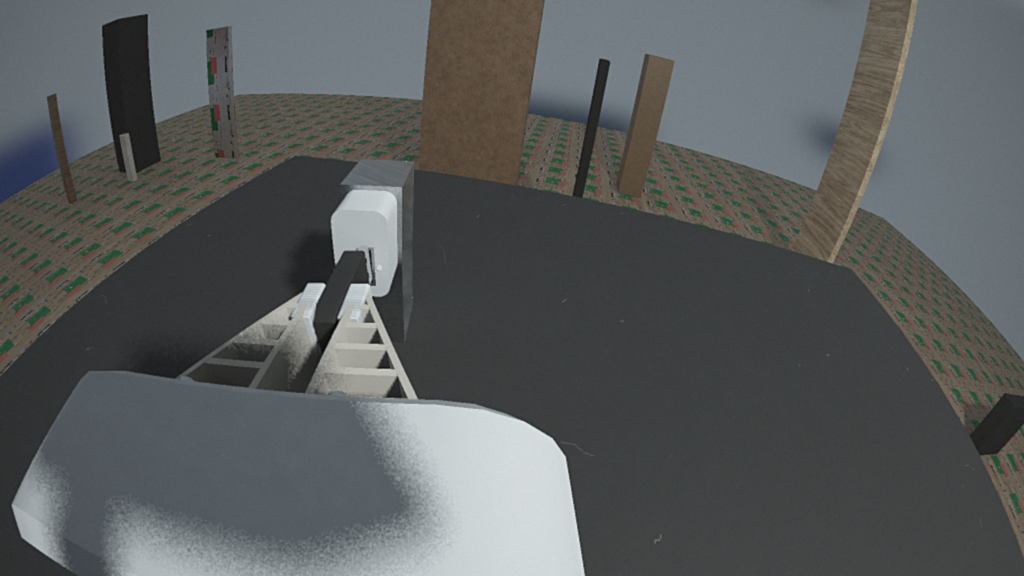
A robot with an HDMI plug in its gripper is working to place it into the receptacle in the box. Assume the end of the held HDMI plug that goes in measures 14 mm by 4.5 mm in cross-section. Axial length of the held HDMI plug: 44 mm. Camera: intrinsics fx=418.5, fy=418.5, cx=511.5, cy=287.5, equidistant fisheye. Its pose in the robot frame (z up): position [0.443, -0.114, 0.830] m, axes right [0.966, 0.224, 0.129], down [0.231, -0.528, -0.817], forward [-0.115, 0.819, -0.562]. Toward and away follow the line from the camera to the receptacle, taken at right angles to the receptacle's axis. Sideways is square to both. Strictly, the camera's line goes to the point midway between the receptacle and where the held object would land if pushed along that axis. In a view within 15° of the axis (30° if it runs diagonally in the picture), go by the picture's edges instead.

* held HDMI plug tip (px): (364, 261)
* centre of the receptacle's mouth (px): (365, 266)
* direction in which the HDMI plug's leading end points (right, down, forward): [-0.06, -0.57, 0.82]
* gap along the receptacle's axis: 1.5 mm
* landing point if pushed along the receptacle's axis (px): (365, 259)

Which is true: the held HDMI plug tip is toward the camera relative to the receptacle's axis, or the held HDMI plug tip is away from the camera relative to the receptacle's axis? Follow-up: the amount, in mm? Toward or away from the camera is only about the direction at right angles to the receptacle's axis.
toward, 2.8 mm

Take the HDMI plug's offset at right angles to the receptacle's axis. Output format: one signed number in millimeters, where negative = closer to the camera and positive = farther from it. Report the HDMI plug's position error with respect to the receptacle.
-2.8

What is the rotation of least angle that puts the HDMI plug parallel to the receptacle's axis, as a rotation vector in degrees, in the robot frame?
[0, 0, 0]

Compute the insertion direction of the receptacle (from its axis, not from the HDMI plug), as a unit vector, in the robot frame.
[-0.29, 0.96, 0.00]

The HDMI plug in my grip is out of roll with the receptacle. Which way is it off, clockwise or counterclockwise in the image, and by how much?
Counterclockwise, by 4°.

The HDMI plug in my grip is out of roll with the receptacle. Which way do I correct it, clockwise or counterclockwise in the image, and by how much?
Clockwise, by 4°.

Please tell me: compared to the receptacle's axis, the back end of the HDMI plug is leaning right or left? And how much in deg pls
0°

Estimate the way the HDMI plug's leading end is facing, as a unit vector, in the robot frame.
[-0.29, 0.96, 0.00]
